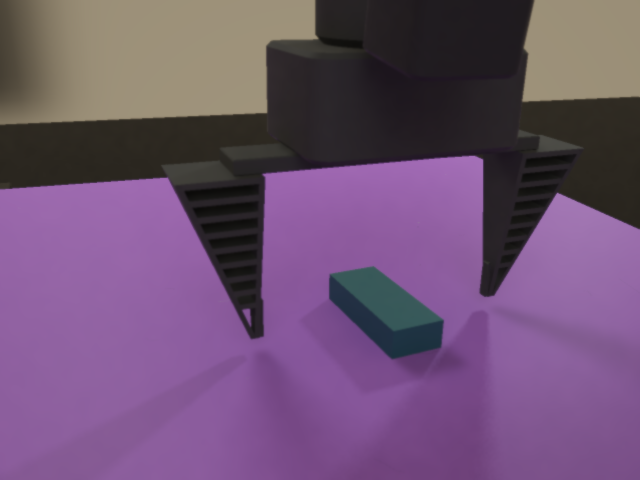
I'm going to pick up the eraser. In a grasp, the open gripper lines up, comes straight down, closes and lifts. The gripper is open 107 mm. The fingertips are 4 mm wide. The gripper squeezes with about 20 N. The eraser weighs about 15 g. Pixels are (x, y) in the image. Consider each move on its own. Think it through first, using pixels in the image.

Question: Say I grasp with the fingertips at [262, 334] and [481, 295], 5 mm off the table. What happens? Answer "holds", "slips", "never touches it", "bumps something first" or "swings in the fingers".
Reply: Way in: clear.
The fingers overlap it by 8 mm from their tips.
Width at the pads: 23 mm
Once gripped, the pads press on it head-on.
Weight: about 15 g
Center of mass: [381, 308], 2 mm horizontally from the middle of where it's gripped
The pads can hold that.
Answer: holds

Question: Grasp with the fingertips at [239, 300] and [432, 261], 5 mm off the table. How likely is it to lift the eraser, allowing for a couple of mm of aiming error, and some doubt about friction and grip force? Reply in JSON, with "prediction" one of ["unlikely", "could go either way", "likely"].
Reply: Way in: clear.
Between the pads: nothing. They close 3 mm to the side of it.
Answer: {"prediction": "unlikely"}

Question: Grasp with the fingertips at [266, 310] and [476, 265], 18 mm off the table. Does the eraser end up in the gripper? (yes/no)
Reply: Way in: clear.
Between the pads: nothing. They close 5 mm short of it.
Answer: no
